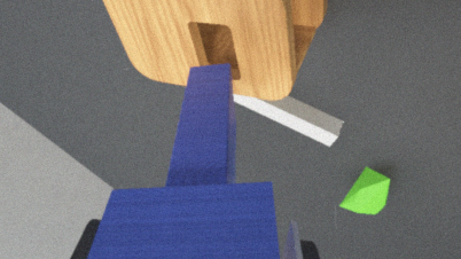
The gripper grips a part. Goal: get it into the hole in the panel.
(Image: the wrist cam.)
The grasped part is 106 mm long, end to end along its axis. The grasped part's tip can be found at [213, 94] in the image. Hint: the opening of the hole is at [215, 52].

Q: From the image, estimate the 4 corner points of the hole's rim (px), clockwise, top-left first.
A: [186, 20], [229, 25], [241, 81], [202, 75]
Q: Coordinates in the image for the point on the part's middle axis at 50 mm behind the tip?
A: [206, 178]
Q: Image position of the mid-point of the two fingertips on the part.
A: [199, 243]
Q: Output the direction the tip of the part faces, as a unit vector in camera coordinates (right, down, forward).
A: [0.09, -0.56, 0.82]
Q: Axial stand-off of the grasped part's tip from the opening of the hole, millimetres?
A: 18.3 mm
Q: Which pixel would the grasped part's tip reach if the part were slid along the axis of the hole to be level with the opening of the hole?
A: [232, 62]
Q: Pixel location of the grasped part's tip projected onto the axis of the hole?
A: [195, 84]
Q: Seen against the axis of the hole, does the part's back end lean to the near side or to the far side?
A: Near side
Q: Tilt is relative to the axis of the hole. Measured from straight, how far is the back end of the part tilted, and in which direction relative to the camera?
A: 29°, toward the camera
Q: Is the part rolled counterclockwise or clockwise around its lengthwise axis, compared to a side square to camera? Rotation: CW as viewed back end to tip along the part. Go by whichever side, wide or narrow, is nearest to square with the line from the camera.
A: Counterclockwise
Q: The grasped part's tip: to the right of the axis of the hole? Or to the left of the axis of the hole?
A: Right
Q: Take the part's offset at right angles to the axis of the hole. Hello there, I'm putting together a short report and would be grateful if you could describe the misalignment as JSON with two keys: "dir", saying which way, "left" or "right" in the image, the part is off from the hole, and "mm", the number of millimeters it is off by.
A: {"dir": "right", "mm": 8.0}
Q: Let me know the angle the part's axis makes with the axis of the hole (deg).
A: 30 deg
